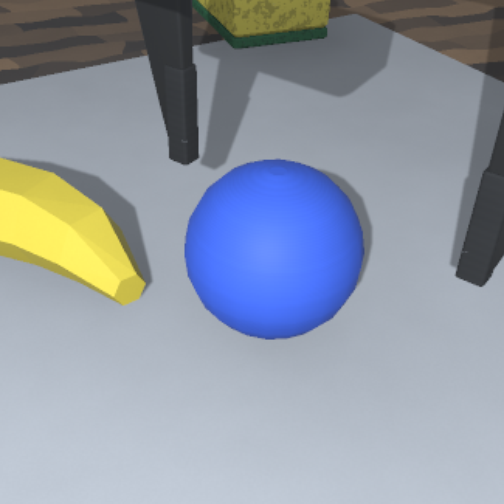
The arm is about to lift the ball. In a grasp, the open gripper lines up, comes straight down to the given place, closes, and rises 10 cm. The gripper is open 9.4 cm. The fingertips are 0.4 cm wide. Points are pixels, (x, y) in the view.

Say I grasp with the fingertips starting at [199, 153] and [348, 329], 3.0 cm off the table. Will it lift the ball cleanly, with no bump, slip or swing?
Yes.
